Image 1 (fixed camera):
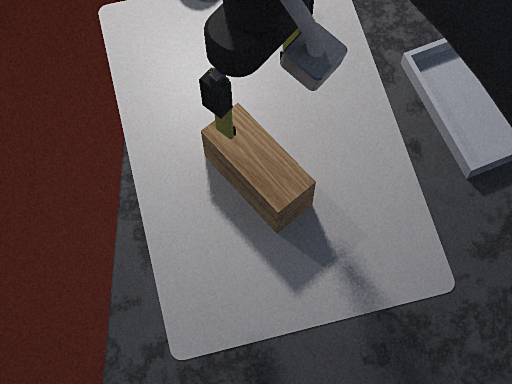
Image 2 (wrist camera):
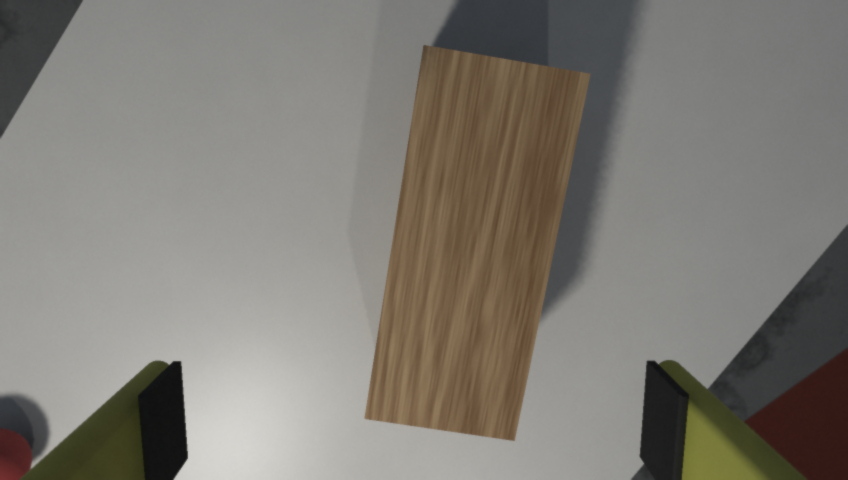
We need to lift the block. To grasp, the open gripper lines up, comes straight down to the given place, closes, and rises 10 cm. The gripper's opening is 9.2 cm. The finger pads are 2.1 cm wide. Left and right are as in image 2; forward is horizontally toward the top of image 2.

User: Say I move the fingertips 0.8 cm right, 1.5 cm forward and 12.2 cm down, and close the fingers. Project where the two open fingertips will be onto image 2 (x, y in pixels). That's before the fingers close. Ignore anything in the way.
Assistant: (316, 232) and (552, 232)

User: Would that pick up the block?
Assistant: Yes.

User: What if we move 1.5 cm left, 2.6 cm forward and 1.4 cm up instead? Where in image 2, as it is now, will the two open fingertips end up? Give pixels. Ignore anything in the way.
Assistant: (58, 302) and (596, 302)

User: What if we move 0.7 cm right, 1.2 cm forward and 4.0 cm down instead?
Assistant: (266, 296) and (618, 297)

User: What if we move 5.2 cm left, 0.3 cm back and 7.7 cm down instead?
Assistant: (108, 313) and (395, 313)
